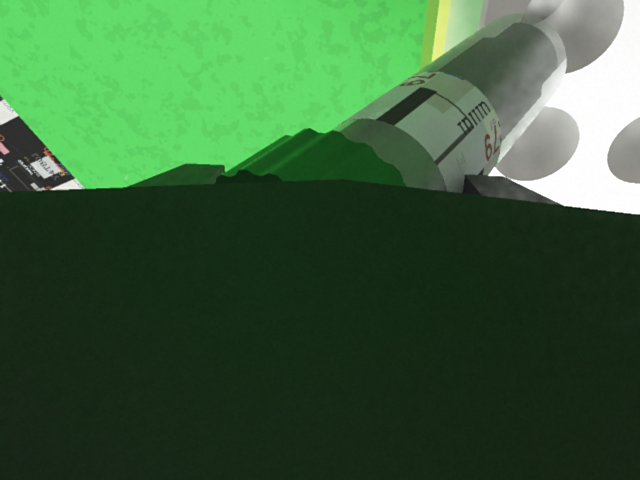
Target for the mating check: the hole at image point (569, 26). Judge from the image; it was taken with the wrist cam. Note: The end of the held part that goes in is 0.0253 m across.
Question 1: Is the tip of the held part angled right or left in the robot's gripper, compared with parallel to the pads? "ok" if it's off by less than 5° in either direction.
right

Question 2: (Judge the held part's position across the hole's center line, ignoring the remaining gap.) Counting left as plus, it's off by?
18.2 mm

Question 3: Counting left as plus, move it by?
-18.2 mm

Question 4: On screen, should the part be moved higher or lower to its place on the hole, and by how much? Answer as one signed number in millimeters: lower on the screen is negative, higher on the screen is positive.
+4.2 mm

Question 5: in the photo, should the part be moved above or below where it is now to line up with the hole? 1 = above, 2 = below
1

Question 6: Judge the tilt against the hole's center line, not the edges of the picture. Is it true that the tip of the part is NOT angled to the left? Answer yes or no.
yes

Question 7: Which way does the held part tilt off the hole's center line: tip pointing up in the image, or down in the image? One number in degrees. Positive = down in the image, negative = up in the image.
2

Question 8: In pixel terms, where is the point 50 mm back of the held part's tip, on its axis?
(435, 137)

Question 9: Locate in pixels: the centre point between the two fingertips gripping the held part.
(342, 185)

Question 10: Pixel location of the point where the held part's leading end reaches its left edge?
(473, 56)

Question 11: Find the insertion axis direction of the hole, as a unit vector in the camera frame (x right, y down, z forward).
[0.05, -0.65, 0.76]

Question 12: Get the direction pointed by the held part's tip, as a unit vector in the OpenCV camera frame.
[0.56, -0.52, 0.65]

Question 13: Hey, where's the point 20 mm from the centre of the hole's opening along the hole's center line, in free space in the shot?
(594, 52)

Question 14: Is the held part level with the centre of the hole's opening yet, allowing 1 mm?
no

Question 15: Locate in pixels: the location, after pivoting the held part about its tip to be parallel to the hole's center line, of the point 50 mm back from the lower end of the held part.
(577, 167)

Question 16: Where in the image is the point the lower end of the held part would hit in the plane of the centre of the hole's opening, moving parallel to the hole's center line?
(500, 40)
